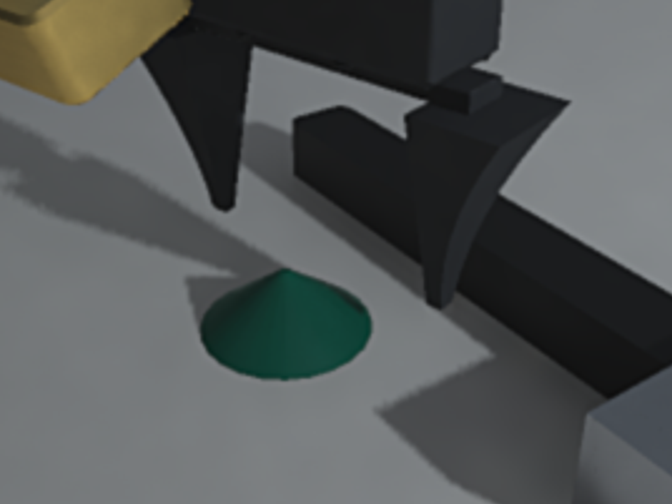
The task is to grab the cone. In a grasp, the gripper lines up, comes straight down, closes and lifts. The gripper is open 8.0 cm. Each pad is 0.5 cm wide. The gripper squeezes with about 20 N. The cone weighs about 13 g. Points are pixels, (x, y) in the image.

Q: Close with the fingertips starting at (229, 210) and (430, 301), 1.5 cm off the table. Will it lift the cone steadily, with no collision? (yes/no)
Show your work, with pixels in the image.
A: Way in: clear.
Between the pads: nothing. They close 0.8 cm short of it.
Answer: no
